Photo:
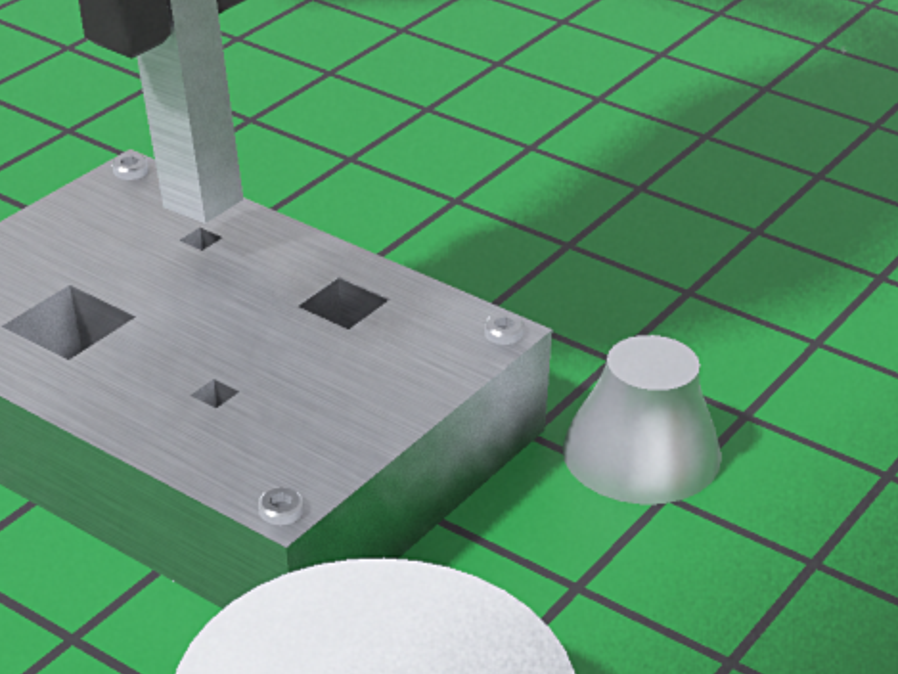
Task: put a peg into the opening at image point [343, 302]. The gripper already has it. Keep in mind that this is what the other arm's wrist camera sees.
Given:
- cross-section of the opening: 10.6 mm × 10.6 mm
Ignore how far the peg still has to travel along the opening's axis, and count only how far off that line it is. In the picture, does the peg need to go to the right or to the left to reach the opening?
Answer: It needs to go to the right.

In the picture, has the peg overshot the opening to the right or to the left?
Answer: It has overshot to the left.

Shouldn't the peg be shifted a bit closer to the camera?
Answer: Yes

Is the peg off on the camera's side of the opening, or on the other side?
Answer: the other side

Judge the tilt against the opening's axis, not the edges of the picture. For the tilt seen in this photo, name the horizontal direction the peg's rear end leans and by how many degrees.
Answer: Left, 2°

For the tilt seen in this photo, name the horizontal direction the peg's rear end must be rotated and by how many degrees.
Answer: Right, 2°

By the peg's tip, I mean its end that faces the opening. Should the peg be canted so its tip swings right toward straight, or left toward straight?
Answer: Left
